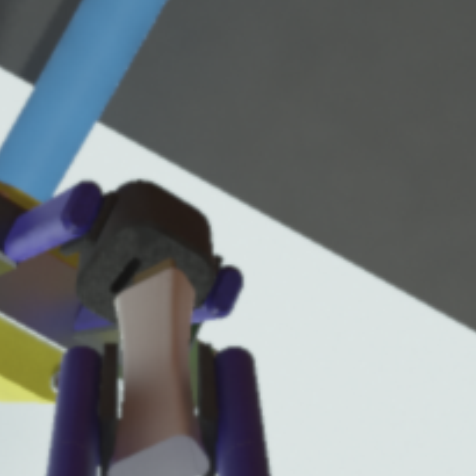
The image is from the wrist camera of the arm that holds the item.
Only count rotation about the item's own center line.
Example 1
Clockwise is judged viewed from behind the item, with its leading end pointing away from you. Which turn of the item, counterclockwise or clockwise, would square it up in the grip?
Clockwise
